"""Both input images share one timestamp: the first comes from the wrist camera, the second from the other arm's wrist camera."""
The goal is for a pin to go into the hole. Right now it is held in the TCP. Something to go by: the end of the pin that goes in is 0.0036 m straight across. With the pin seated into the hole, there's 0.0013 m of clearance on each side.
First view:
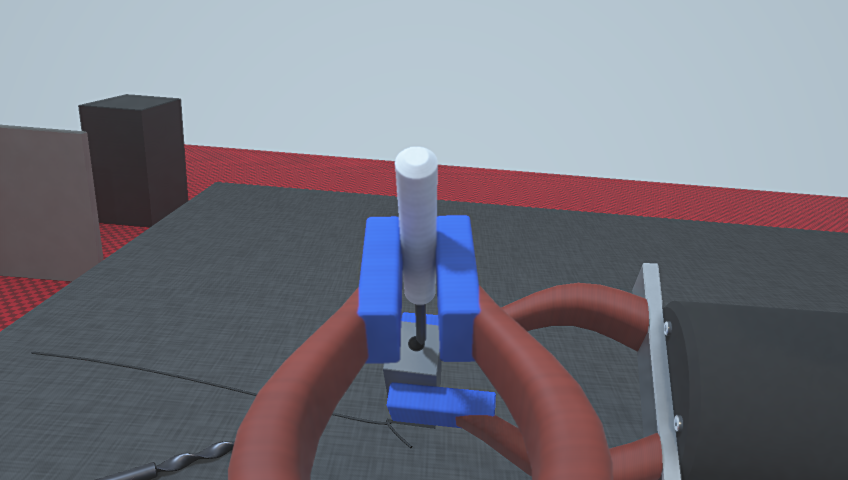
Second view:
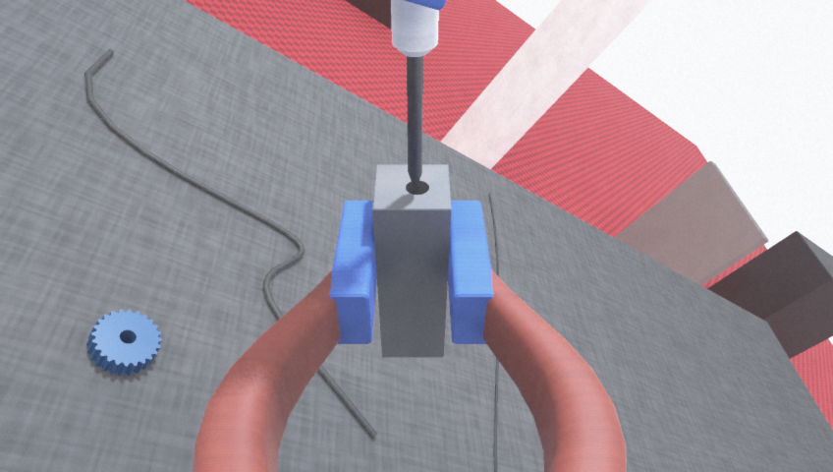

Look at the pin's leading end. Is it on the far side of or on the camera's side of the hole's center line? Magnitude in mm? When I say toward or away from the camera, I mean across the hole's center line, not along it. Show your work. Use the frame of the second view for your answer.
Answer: The second view: tip at (415, 189), hole at (417, 187)
The first view: tip at (421, 344), hole at (416, 343)
Let g be the gap along the axis, d the offset away from the second view's camera, and s the offset to the right in the second view
s ≈ -0.6 mm
In the second view it looks -0.4 mm out along the axis: 0.79 g + 0.61 d = -0.4
In the first view it looks 1.8 mm across the axis (right is positive): -0.98 d + 0.18 s = 1.8
Solving: g = 1.0 mm, d = -1.9 mm
Answer: 1.9 mm to the camera's side
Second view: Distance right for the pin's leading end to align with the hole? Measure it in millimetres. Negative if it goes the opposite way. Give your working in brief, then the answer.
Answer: Tip at (415, 189), hole at (417, 187)
Gap along the axis ≈ 0.9 mm
Pushed straight in, it lands at (415, 192)
Its miss has a component of 2.2 px left
Scale that way ≈ 3.96 px/mm
Offset = 2.2 / 3.96 = 0.6 mm
Answer: 0.6
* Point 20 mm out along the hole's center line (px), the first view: (415, 317)
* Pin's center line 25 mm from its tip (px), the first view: (420, 311)
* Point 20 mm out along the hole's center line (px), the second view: (417, 118)
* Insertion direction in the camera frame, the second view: [0.00, 0.74, 0.67]
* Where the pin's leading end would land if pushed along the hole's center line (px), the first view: (421, 345)
